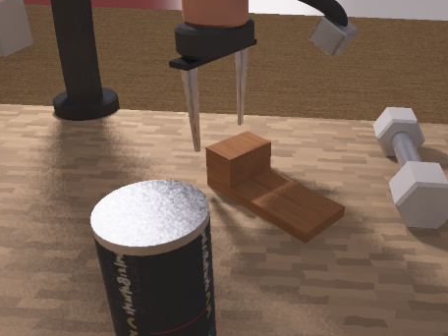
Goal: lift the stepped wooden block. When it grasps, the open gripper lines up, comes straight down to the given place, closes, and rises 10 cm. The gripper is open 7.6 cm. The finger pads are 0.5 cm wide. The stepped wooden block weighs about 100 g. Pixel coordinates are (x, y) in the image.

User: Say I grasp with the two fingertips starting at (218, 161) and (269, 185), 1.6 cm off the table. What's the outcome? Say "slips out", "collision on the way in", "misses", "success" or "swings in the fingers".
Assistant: success
